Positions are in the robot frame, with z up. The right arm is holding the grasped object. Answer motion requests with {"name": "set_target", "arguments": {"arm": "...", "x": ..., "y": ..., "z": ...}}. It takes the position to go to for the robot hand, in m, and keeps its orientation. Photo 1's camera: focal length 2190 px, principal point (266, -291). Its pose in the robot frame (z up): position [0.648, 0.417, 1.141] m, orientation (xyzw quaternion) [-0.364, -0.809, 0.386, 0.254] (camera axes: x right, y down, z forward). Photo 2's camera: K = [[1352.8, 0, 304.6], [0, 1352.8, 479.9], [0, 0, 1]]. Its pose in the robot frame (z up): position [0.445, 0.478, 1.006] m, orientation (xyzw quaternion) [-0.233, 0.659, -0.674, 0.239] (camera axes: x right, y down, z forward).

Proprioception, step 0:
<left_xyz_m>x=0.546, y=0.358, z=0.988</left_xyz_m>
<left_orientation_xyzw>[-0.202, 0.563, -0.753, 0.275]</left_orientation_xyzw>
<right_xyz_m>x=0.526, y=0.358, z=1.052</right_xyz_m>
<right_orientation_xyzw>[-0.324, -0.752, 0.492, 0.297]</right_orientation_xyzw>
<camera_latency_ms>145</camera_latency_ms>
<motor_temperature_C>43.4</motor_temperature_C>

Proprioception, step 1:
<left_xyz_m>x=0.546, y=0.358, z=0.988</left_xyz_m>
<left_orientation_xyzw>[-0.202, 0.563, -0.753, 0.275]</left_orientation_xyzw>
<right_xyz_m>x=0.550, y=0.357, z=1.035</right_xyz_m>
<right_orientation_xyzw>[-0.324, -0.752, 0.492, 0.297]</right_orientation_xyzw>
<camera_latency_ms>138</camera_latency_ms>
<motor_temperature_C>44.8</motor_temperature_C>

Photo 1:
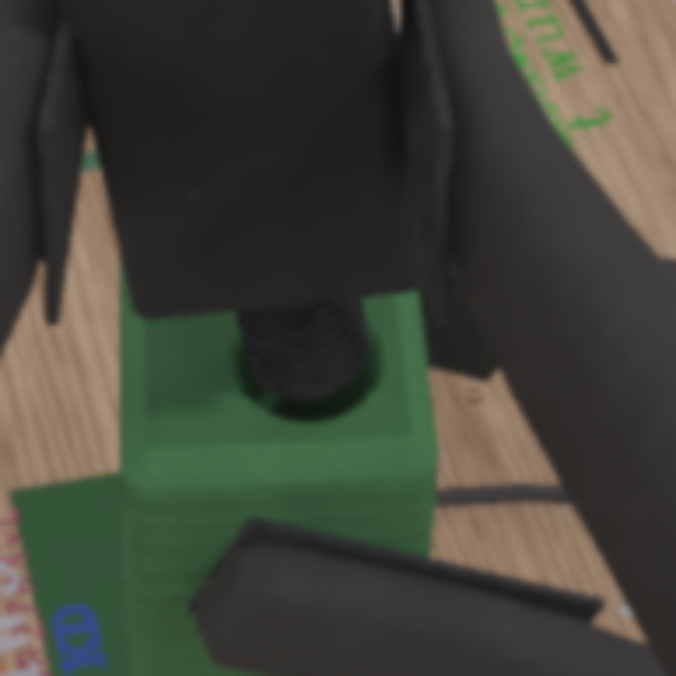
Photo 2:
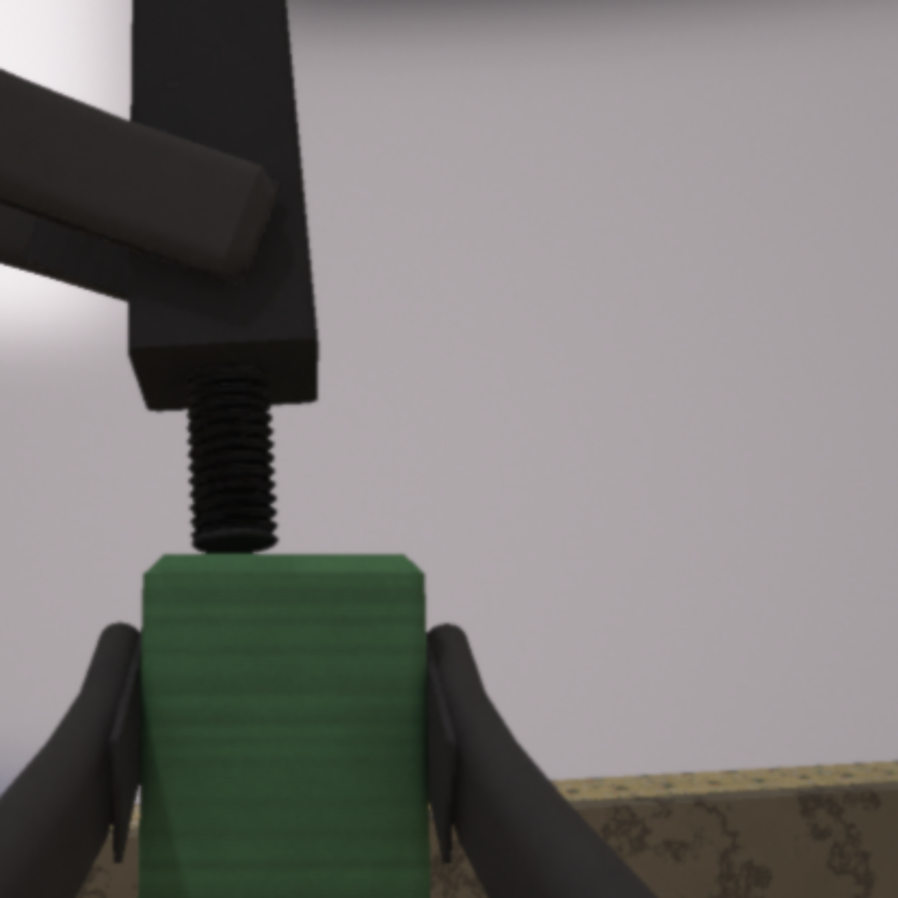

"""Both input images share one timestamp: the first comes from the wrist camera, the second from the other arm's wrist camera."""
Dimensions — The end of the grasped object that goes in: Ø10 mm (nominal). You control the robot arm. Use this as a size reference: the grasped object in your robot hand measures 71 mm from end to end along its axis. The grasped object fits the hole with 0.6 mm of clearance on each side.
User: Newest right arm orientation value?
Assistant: [-0.324, -0.752, 0.492, 0.297]
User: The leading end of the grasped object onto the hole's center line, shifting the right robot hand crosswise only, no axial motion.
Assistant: {"name": "set_target", "arguments": {"arm": "right", "x": 0.550, "y": 0.357, "z": 1.035}}
